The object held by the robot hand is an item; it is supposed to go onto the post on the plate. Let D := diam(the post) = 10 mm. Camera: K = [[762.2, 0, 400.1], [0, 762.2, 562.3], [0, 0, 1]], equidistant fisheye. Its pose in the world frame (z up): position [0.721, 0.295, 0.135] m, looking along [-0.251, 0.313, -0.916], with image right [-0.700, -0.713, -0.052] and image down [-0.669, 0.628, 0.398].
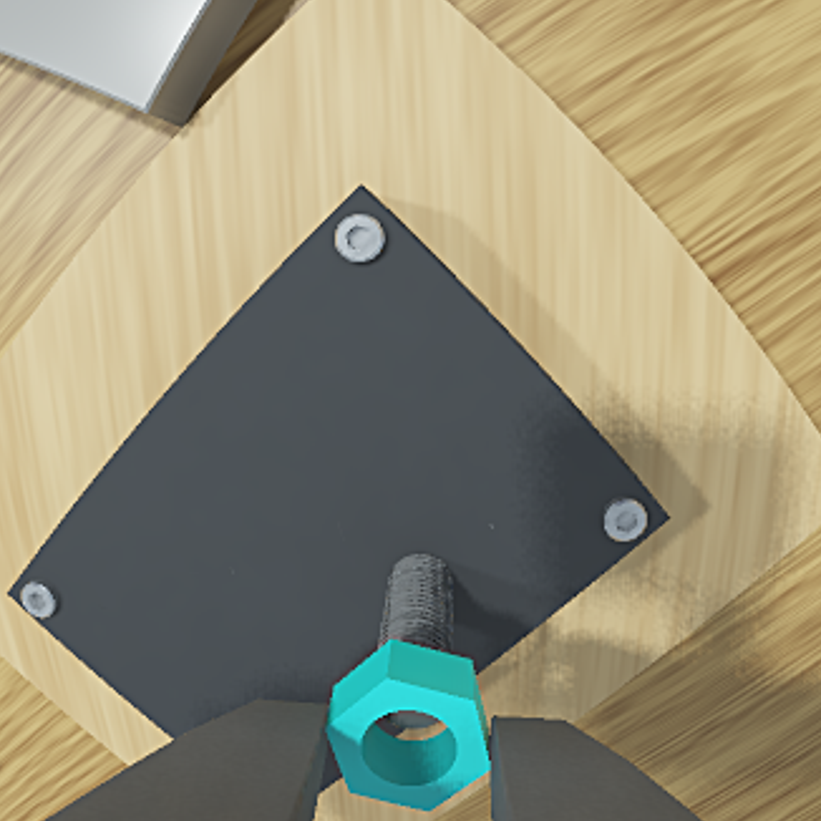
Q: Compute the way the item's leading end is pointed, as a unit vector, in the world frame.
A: [0.00, 0.00, -1.00]
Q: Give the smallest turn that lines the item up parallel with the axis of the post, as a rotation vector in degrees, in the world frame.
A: [0, 0, 0]
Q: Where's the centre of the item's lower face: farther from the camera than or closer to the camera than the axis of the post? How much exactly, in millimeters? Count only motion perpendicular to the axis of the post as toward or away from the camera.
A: 0 mm
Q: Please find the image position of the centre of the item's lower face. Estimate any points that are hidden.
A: (412, 705)
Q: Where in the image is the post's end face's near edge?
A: (414, 663)
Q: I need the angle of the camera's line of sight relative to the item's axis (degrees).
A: 34
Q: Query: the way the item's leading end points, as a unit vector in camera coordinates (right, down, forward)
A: [0.05, -0.40, 0.92]
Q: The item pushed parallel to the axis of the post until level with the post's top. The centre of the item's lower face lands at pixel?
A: (412, 698)
